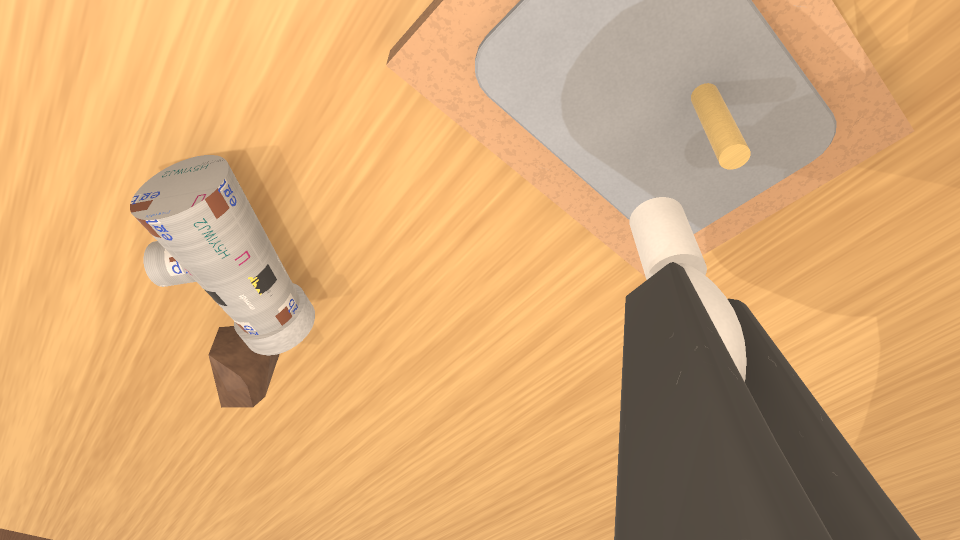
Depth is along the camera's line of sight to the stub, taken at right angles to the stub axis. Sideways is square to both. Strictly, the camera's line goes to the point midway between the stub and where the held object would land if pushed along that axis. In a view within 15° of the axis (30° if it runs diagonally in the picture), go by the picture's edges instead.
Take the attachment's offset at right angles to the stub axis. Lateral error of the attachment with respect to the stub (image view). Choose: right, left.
Left

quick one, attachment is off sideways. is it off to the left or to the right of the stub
to the left

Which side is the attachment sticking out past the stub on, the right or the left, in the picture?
left

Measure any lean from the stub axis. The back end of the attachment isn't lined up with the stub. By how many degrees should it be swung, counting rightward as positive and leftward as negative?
-2°

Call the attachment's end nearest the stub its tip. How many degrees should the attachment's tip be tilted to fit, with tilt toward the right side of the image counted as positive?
2°

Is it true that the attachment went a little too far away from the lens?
Yes

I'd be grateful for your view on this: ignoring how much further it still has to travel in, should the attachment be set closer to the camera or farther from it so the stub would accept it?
closer
